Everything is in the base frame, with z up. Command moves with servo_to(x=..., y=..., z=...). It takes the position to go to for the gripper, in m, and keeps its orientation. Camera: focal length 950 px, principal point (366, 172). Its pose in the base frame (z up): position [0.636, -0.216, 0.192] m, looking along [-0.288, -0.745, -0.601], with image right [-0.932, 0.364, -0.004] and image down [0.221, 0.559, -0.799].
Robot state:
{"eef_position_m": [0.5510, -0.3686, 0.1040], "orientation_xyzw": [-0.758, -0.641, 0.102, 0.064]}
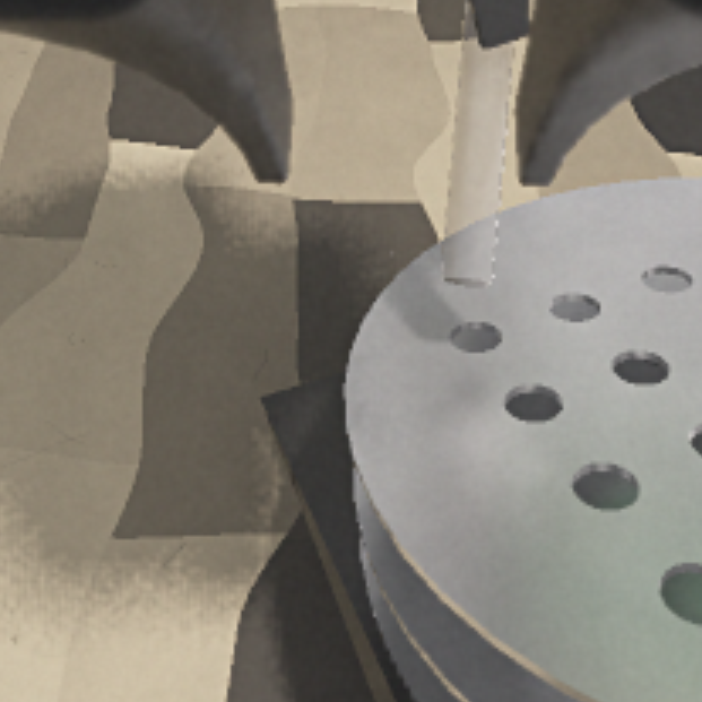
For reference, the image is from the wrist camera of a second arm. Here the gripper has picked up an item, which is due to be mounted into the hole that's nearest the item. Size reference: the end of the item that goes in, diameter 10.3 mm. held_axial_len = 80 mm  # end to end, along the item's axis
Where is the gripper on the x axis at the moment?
0.5510 m

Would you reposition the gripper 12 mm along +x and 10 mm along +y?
servo_to(x=0.5630, y=-0.3586, z=0.1040)
